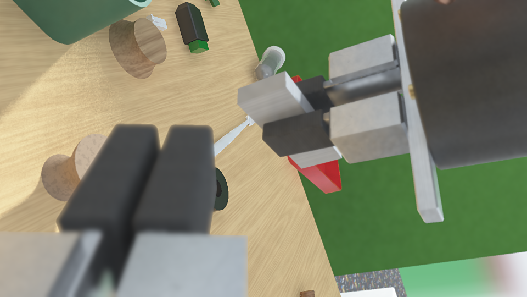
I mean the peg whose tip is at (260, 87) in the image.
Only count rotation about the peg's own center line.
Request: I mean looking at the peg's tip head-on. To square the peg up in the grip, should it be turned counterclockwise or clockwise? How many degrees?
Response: 4° clockwise
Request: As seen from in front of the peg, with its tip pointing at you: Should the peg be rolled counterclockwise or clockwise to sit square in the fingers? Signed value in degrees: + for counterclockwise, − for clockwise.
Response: -4
